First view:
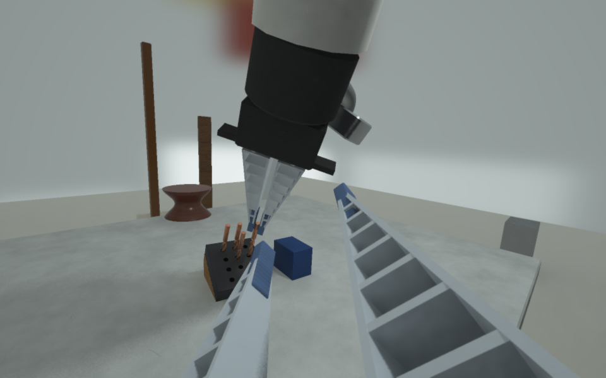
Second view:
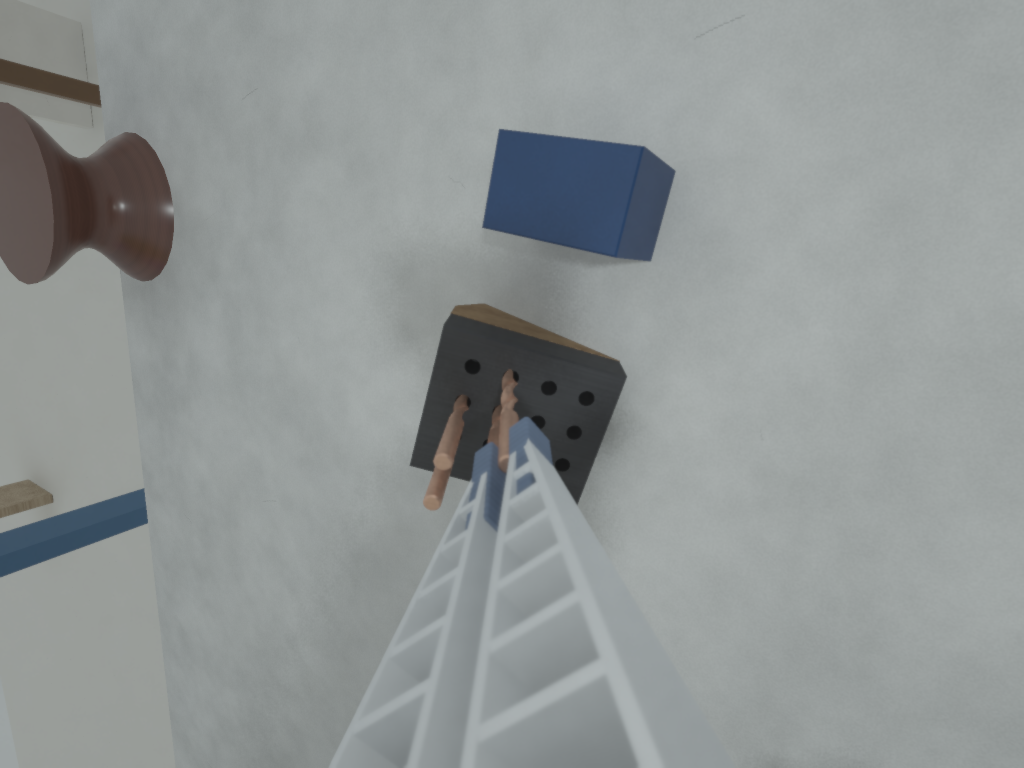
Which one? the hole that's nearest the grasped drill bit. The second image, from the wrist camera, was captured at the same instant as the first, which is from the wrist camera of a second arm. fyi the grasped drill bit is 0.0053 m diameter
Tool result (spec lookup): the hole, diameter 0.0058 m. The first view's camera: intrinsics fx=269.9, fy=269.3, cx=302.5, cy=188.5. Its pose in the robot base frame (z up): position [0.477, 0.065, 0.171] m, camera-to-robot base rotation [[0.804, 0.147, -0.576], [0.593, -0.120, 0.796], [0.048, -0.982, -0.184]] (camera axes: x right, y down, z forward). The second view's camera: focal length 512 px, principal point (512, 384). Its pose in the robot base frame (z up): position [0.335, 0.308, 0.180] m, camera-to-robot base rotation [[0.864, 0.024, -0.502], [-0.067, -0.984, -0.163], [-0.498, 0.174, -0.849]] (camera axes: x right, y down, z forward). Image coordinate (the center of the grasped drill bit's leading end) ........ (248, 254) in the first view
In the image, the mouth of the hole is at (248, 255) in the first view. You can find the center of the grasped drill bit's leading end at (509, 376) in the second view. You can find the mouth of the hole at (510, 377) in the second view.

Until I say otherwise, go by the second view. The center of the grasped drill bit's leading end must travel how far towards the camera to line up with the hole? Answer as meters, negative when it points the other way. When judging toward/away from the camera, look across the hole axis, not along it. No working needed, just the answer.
-0.001

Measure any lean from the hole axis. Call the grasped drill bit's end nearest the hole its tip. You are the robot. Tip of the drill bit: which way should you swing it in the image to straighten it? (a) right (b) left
a

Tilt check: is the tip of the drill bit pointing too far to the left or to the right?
left

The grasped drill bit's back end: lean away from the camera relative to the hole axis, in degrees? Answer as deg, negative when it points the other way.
2

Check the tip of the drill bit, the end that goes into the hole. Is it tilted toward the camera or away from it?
Toward the camera
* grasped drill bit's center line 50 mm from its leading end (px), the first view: (256, 228)
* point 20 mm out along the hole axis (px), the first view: (251, 244)
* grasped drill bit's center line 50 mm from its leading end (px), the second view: (508, 446)
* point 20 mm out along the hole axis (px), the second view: (508, 398)
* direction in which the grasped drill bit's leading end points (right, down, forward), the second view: [0.00, -0.38, 0.92]
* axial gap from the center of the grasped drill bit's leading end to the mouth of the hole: 0.000 m
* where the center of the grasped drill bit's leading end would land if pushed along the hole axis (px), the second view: (509, 375)
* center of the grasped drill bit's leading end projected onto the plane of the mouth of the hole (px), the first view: (248, 254)
